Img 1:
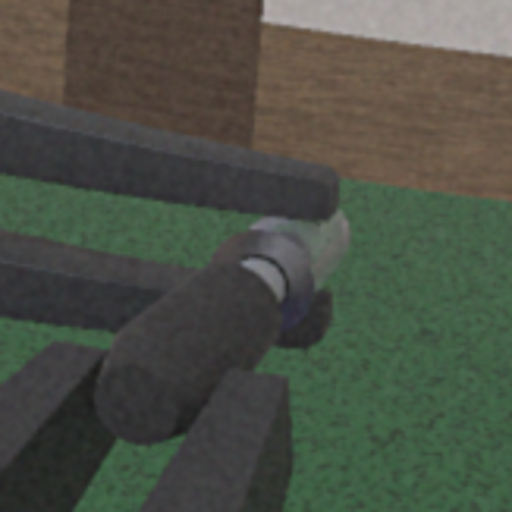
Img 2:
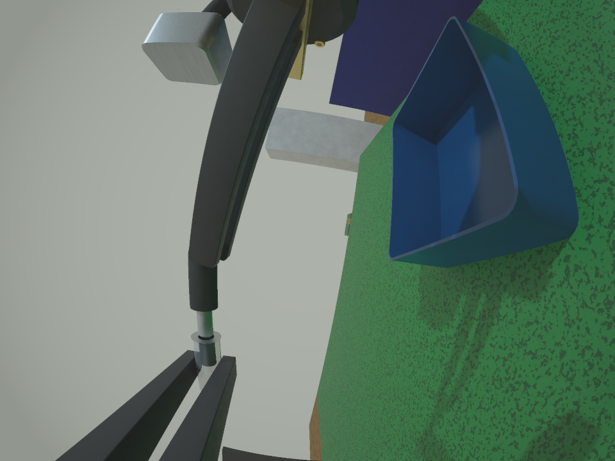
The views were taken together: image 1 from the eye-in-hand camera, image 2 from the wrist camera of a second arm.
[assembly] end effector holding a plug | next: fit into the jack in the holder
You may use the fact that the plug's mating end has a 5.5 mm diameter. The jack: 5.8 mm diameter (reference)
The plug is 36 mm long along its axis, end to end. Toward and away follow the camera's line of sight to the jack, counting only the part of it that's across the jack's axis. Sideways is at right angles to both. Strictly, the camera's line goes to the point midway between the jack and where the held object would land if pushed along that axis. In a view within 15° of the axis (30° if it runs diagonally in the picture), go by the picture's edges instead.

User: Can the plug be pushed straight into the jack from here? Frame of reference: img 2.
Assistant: Yes. It's lined up and straight, so push it straight in.
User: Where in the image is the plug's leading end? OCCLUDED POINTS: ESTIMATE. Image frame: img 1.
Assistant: (259, 283)
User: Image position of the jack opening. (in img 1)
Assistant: (260, 282)
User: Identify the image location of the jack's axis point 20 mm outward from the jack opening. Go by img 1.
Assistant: (202, 340)
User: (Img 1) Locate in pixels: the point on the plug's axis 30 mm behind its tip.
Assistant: (163, 378)
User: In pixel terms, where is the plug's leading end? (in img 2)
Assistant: (206, 335)
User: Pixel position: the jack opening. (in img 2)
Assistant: (206, 336)
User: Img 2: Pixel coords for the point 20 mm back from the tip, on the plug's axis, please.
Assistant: (203, 280)
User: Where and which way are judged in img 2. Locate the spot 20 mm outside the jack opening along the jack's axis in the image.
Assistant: (203, 281)
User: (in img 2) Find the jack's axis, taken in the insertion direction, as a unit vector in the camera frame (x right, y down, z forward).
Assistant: [-0.05, 1.00, 0.03]
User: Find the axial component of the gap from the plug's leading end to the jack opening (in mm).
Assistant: 0.4 mm
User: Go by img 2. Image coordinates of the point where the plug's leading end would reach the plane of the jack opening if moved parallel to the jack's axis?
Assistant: (206, 336)
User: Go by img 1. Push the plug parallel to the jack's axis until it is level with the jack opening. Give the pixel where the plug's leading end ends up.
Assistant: (260, 282)
